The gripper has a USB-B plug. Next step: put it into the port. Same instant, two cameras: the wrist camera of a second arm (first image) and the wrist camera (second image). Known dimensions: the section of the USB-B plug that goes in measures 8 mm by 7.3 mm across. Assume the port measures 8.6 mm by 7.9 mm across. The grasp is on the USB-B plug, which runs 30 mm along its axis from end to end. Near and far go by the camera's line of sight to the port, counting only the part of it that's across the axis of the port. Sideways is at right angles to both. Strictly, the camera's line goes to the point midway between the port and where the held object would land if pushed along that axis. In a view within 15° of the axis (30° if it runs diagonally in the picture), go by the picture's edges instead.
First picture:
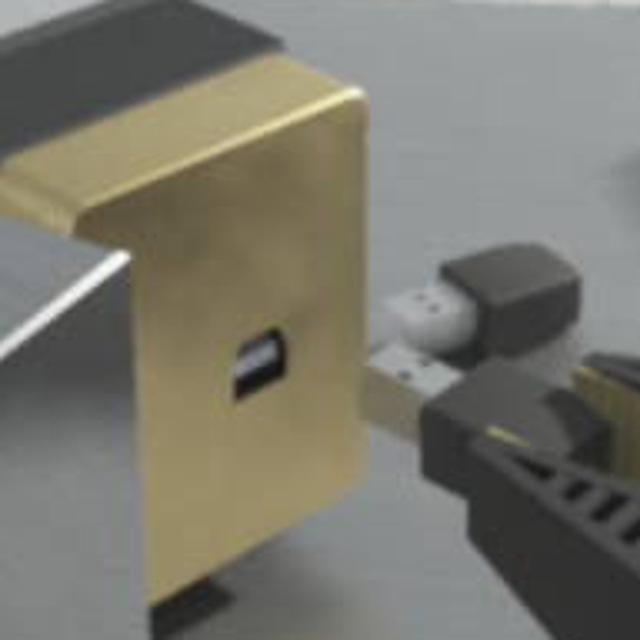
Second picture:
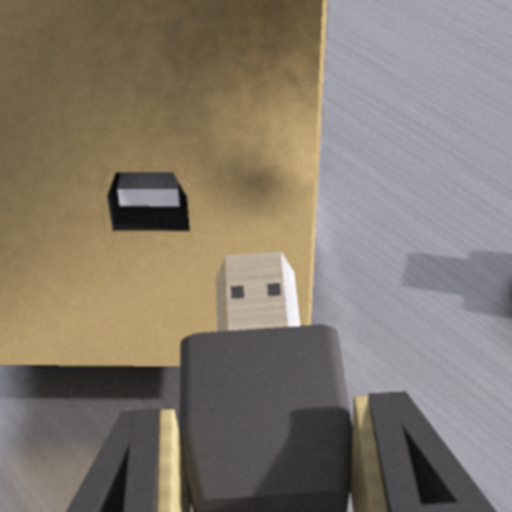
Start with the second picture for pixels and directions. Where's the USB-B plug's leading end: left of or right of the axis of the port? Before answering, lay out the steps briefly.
Tip at (254, 278), port at (147, 202)
Gap along the axis ≈ 8.4 mm
Pushed straight in, it lands at (256, 227)
Its miss has a component of 110.4 px right
Scale that way ≈ 9.27 px/mm
Offset = 110.4 / 9.27 = 11.9 mm
So: right
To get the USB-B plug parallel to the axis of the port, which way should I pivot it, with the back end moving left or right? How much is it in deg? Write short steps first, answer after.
Tip at (254, 278)
20 mm back along its center line: (265, 431)
If it were straight, that would be at (250, 432)
The difference has a component of 15.1 px right
At about 11.26 px/mm, that's 15.1 / 11.26 = 1.3 mm
Its back end leans asin(1.3 / 20) = 4° that way, so its tip points left
So: 4° left
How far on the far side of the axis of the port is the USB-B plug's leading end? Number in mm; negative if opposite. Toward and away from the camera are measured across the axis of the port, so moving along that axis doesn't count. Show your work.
The second picture: tip at (254, 278), port at (147, 202)
The first picture: tip at (378, 376), port at (259, 362)
Let g be the gap along the axis, d the offset away from the second picture's camera, and s the offset to the right in the second picture
s ≈ 11.9 mm
In the second picture it looks 5.8 mm out along the axis: 0.62 g + 0.78 d - 0.07 s = 5.8
In the first picture it looks -5.8 mm across the axis (down is positive): 0.79 d - 0.61 s = -5.8
Solving: g = 8.4 mm, d = 1.8 mm
So: +1.8
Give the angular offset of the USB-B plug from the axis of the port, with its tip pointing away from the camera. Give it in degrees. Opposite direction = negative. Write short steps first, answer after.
Tip at (254, 278)
20 mm back along its center line: (265, 431)
If it were straight, that would be at (250, 432)
The difference has a component of 1.3 px closer to the camera
At about 7.03 px/mm, that's 1.3 / 7.03 = 0.2 mm
Its back end leans asin(0.2 / 20) = 1° that way, so its tip points farther from the camera
So: +1
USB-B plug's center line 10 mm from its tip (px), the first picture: (443, 408)
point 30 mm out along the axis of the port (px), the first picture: (443, 471)
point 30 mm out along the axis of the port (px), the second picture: (113, 422)
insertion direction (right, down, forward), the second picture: [0.02, -0.74, 0.68]
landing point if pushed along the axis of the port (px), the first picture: (330, 349)
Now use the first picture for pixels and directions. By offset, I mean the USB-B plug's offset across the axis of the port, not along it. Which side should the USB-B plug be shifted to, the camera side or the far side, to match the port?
The camera side, 10.7 mm.
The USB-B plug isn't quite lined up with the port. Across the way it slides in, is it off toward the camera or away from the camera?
away
